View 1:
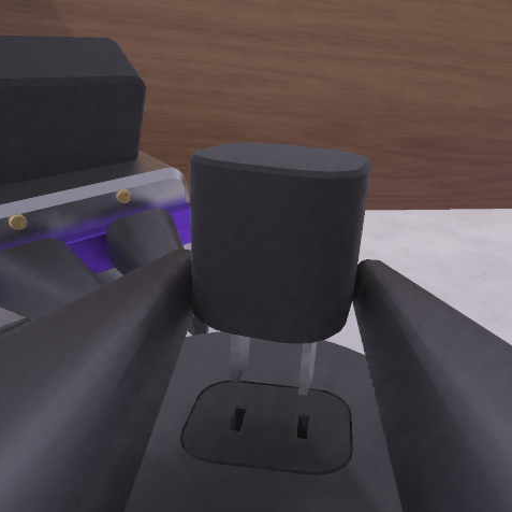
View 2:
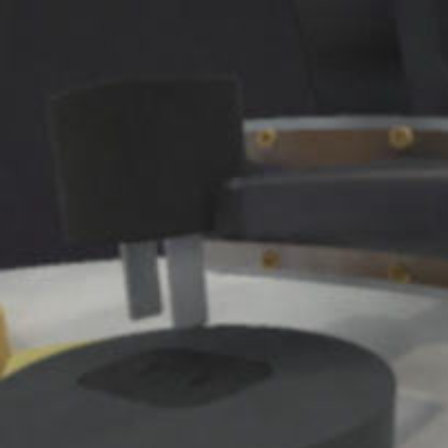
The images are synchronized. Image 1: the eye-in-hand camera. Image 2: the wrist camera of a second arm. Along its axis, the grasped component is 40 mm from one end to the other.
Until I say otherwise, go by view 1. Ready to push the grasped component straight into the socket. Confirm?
Not yet. Turn the grasped component 8.0° counterclockwise, as seen from its top. Then guide it straight in.

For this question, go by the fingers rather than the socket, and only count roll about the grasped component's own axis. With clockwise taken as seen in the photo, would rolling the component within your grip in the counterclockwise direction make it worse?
No

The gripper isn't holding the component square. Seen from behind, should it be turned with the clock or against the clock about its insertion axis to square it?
It should be turned against the clock.
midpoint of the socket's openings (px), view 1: [270, 421]
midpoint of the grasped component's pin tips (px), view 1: [272, 380]
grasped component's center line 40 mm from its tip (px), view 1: [286, 154]
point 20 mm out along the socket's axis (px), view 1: [276, 329]
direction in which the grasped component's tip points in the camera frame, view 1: [-0.08, 0.90, 0.42]
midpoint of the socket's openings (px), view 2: [173, 374]
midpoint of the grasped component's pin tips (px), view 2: [168, 322]
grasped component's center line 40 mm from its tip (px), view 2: [142, 86]
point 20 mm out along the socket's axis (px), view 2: [160, 261]
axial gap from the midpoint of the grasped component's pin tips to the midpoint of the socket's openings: 9.5 mm
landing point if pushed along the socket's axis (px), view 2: [173, 374]
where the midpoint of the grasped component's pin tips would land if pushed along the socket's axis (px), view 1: [269, 421]
